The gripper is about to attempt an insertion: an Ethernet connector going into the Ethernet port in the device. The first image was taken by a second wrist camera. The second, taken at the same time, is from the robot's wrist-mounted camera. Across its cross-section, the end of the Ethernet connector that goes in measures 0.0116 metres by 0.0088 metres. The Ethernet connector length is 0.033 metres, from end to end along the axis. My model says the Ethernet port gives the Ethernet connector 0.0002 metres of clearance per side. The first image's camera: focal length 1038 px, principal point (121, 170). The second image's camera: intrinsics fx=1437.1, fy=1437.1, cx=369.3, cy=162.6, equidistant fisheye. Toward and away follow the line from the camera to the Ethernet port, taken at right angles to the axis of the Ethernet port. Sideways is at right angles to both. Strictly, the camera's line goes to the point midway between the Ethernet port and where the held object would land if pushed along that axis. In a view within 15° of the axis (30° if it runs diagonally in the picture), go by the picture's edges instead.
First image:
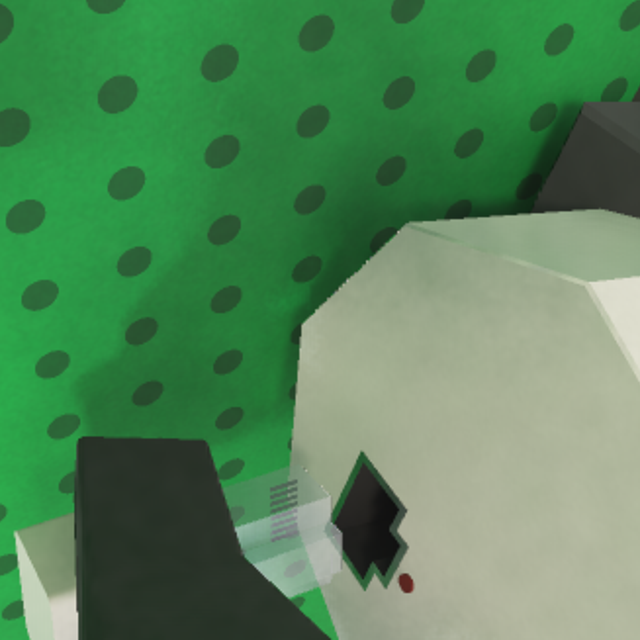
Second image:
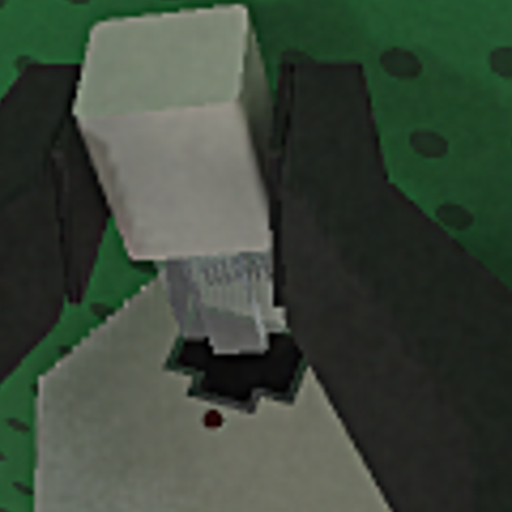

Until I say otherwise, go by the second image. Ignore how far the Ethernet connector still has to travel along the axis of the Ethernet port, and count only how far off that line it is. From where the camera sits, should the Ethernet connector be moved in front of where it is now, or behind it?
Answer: in front
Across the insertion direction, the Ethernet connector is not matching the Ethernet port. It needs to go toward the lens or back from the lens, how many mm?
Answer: Toward the lens, 1.1 mm.
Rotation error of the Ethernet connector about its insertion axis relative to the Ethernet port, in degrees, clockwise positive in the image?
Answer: -17
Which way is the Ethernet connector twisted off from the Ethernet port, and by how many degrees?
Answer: Counterclockwise, 17°
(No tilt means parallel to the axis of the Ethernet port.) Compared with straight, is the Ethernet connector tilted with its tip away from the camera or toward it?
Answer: It's tilted with its tip toward the camera.
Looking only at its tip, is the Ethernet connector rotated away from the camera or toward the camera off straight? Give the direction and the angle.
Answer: Toward the camera, 5°
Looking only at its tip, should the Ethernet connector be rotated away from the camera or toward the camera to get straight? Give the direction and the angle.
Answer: Away from the camera, 5°
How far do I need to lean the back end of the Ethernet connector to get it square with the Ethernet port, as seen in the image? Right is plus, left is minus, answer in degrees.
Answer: 10°
